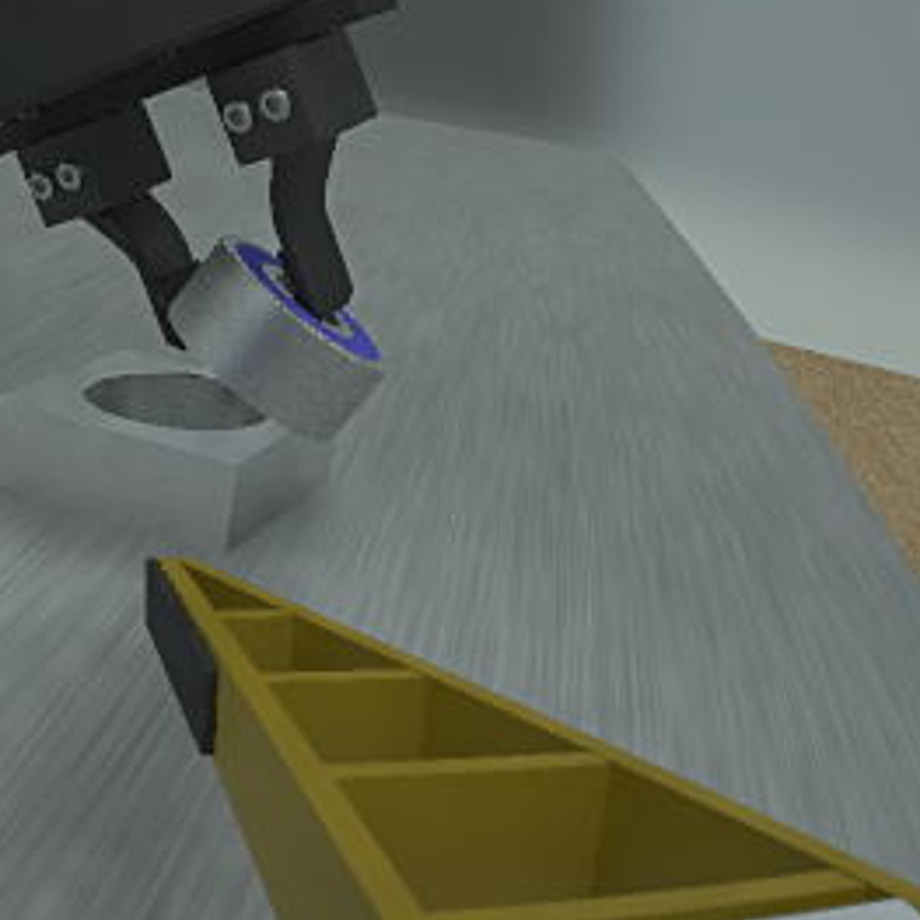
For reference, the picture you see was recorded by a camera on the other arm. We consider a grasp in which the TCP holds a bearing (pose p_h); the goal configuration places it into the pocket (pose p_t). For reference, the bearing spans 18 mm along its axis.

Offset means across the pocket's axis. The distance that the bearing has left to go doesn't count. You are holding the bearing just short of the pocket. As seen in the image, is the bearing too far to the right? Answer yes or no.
Yes

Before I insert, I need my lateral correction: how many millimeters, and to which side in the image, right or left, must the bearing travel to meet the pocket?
14.6 mm, left

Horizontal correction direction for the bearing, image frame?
left

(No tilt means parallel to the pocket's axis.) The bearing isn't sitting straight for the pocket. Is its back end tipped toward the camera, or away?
Toward

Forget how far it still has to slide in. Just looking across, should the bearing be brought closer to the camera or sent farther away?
farther away

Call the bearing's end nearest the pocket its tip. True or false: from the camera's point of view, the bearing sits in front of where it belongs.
True

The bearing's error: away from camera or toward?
Toward the camera.

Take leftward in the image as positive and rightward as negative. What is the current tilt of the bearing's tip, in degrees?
30°
